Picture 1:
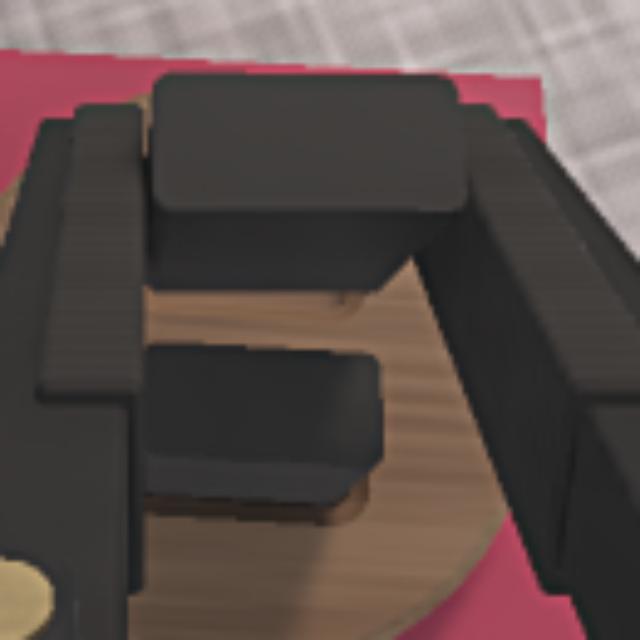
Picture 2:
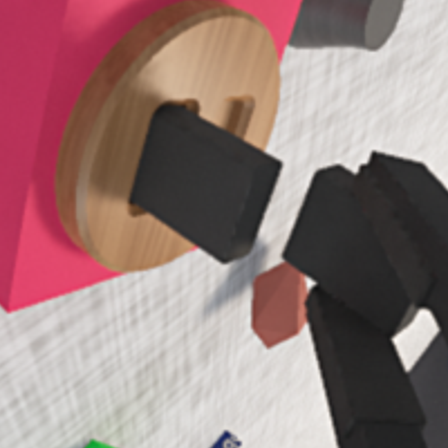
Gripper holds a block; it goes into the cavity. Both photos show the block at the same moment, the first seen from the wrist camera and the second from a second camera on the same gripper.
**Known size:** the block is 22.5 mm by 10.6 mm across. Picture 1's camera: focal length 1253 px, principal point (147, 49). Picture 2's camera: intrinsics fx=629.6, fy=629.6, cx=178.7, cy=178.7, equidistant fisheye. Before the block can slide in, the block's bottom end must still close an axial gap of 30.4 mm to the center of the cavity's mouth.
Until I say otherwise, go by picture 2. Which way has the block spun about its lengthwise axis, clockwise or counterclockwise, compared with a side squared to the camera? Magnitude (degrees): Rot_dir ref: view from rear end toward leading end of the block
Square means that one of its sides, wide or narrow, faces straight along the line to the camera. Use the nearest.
28 degrees counterclockwise
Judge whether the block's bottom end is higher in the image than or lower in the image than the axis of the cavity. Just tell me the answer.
lower
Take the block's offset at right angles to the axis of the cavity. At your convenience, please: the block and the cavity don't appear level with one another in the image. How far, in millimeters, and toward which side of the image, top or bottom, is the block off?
Toward the bottom, 2.5 mm
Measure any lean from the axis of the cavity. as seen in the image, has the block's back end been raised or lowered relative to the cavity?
it's been lowered.
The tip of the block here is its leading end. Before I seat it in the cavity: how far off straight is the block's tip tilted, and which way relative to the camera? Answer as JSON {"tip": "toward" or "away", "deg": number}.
{"tip": "away", "deg": 3}
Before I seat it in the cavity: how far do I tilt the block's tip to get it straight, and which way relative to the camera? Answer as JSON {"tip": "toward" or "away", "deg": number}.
{"tip": "toward", "deg": 3}
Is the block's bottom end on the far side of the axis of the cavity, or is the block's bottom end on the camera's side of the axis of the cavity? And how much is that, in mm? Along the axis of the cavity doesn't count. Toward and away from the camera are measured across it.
7.5 mm to the camera's side
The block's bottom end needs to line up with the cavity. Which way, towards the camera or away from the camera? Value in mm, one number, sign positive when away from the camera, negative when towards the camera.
7.5
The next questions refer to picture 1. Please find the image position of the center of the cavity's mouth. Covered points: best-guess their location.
(247, 250)
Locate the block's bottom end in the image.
(262, 237)
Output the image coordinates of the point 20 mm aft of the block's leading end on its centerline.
(290, 179)
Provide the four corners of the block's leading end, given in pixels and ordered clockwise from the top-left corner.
(143, 182), (378, 183), (386, 294), (142, 293)
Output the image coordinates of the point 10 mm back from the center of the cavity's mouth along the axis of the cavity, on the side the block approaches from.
(254, 224)
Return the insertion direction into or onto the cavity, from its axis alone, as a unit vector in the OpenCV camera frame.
[0.00, 0.43, 0.90]
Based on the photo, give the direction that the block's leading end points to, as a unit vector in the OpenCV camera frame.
[-0.02, 0.37, 0.93]
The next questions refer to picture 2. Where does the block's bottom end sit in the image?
(310, 211)
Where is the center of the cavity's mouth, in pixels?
(223, 148)
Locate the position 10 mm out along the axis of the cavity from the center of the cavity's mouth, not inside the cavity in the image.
(255, 166)
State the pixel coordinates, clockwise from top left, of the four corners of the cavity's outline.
(223, 104), (252, 102), (224, 187), (194, 195)
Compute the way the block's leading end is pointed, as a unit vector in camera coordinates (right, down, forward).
[-0.66, -0.49, 0.57]
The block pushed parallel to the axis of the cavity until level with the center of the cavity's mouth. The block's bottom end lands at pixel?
(204, 149)
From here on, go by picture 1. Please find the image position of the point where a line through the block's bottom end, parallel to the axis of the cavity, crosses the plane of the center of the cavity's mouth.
(241, 315)
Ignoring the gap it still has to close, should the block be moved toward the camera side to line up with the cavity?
No
